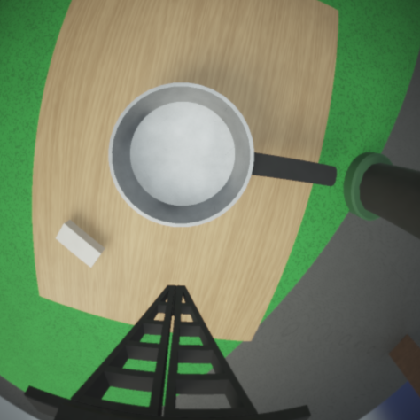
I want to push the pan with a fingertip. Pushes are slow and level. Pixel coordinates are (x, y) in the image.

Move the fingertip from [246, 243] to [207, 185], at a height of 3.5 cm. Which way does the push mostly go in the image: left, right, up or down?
up

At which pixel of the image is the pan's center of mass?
[188, 155]

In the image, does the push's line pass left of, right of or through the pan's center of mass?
Through it

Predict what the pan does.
It slides along with almost no turn.
